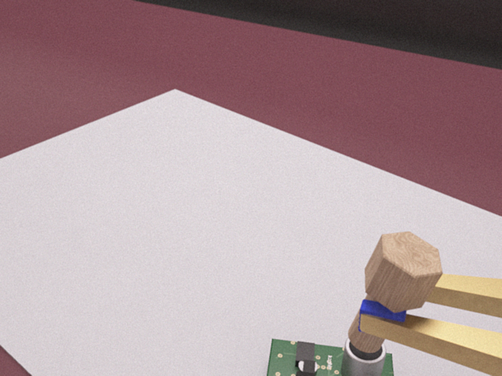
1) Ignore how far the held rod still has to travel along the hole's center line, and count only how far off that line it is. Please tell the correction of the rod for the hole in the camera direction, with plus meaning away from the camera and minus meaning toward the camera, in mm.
+8 mm
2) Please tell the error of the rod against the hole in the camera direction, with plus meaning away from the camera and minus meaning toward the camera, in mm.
-8 mm
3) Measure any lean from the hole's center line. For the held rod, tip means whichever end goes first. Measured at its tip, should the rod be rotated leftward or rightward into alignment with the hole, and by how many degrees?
Rightward, 12°
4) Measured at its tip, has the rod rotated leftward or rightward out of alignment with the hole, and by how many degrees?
Leftward, 12°
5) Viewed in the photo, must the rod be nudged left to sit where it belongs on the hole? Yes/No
No
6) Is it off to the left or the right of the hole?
left
